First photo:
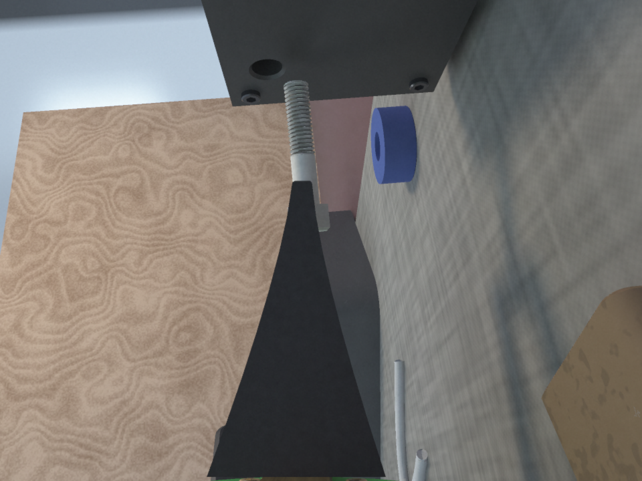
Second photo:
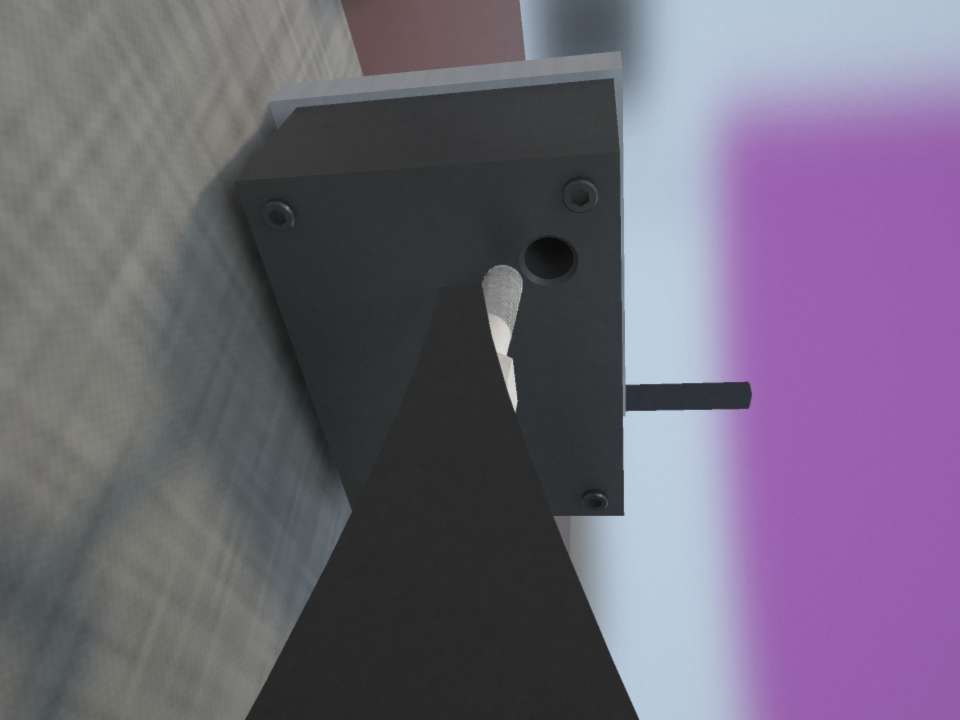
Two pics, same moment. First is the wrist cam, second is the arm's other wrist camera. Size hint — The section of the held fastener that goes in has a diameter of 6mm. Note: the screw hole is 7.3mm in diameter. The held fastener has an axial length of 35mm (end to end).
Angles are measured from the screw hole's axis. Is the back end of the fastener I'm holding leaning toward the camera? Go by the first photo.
No.
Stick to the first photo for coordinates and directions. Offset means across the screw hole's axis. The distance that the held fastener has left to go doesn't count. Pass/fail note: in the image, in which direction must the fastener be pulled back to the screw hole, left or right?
Left
